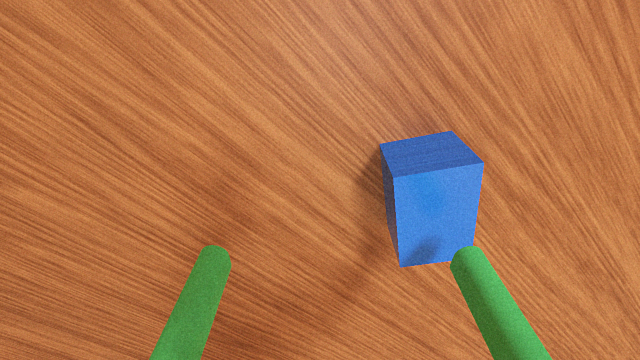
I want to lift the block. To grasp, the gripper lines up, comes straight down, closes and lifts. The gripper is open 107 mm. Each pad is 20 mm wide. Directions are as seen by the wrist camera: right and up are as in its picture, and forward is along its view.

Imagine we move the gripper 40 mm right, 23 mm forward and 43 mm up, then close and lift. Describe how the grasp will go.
It's held firmly, and lifts cleanly.

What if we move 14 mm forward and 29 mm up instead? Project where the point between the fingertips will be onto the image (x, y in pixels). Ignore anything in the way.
(338, 197)

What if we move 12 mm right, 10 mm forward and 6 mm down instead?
(363, 265)
